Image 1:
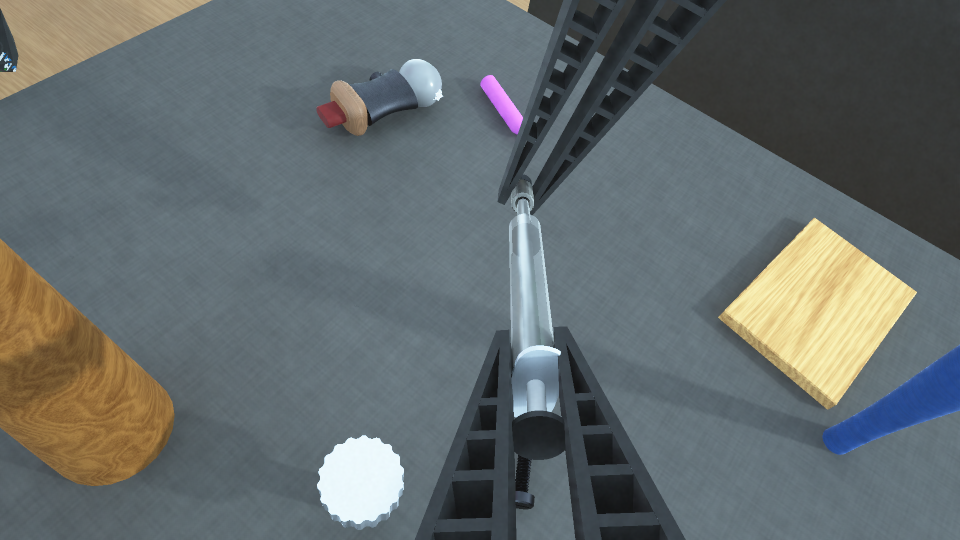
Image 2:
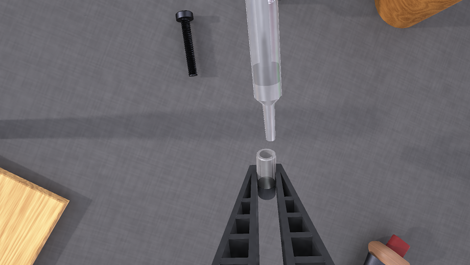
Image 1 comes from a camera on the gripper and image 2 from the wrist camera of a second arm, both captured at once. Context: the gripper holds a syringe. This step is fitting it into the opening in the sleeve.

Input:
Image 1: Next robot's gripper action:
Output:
Tilt the syringe's tail end 6° closer to the camera, pivoting on its tip. Shift the syringe 3.8 mm farther from the camera. Then slide it straight in.
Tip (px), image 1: (523, 203)
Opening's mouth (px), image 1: (522, 203)
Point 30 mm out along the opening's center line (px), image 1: (524, 234)
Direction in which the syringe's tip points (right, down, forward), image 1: [0.03, -0.52, 0.85]
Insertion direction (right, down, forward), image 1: [0.04, -0.44, 0.90]
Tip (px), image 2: (270, 138)
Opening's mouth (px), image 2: (266, 153)
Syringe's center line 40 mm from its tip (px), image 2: (264, 36)
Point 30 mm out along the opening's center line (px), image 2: (265, 90)
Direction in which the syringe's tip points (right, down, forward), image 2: [0.12, 0.87, 0.48]
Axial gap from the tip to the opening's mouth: 10.2 mm
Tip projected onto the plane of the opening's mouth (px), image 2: (270, 158)
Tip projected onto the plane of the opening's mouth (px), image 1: (522, 194)
